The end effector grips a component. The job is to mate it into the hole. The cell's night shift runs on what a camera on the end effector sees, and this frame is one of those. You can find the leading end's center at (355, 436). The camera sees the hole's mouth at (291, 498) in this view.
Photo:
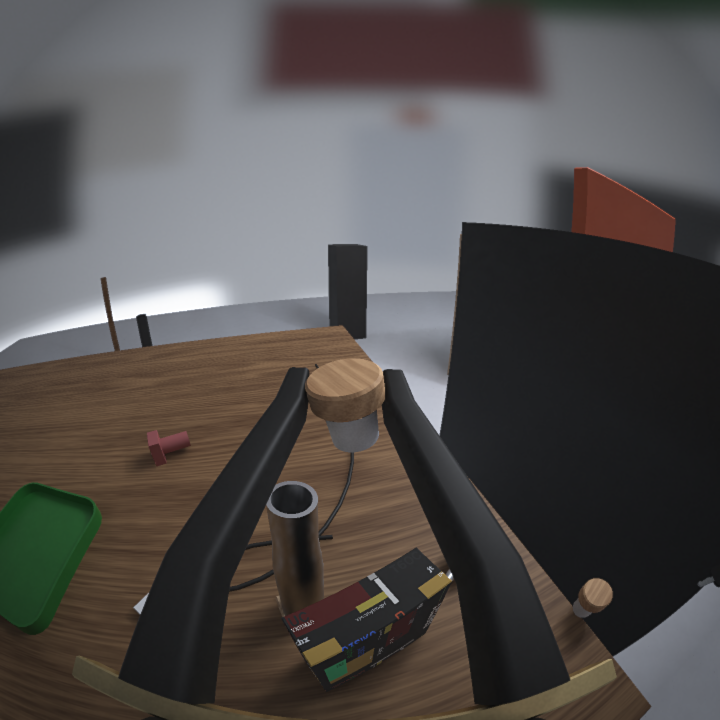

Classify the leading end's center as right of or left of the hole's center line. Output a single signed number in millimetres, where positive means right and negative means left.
26.5
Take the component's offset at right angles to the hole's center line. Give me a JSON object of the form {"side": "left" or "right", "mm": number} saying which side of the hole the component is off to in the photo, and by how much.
{"side": "right", "mm": 26.5}
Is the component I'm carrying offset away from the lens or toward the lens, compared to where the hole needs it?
It's offset toward the lens.
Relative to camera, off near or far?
Near
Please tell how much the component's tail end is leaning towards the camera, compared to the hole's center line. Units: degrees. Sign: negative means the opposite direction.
4.5
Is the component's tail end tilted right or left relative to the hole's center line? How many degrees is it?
left, 13.4°
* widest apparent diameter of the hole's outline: 42 px
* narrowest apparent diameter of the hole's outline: 30 px
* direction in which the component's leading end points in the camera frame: [0.15, 0.88, 0.45]
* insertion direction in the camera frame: [-0.07, 0.93, 0.37]
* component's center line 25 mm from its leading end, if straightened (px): (360, 376)
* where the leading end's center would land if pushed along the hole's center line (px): (349, 508)
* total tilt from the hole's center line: 14.1°
